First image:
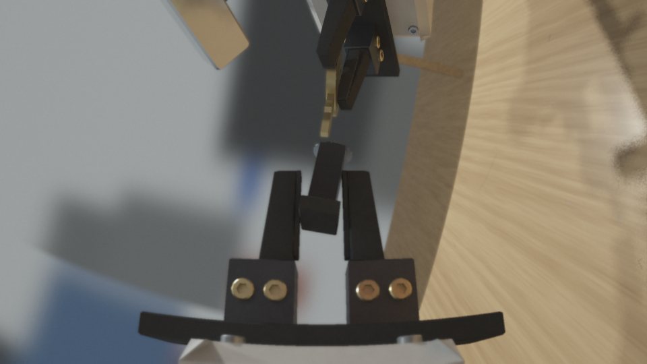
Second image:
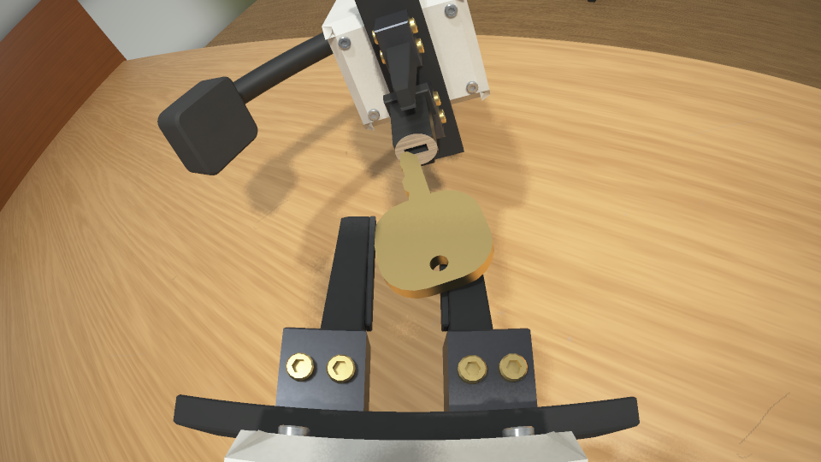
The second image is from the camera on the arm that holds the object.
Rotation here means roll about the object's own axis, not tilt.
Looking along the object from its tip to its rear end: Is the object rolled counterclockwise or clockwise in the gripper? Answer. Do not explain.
Clockwise

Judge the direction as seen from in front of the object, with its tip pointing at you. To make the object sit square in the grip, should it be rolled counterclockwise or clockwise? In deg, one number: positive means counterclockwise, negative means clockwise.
15

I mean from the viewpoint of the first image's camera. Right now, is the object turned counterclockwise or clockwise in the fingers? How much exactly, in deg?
15° clockwise
